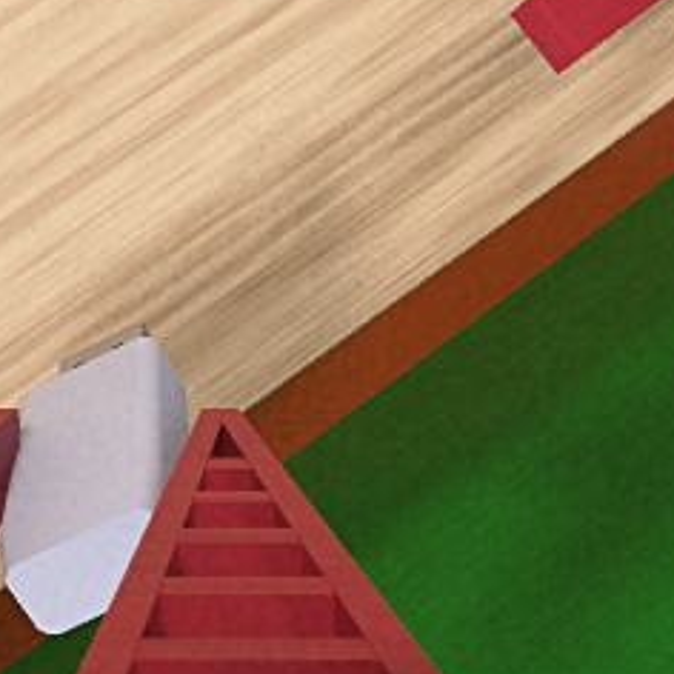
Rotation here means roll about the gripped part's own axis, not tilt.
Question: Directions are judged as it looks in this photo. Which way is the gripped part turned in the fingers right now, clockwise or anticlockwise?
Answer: Anticlockwise
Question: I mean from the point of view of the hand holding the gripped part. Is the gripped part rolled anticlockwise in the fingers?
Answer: Yes
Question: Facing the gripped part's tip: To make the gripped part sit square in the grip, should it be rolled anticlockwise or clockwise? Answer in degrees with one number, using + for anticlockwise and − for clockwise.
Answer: +24.9
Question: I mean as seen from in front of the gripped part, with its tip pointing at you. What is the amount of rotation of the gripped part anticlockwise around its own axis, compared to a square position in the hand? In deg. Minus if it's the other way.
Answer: -24.9
